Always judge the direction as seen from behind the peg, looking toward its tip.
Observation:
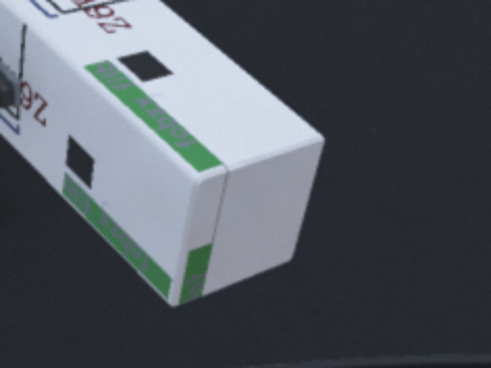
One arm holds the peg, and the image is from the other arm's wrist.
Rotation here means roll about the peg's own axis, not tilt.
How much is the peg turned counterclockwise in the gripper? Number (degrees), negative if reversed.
+5
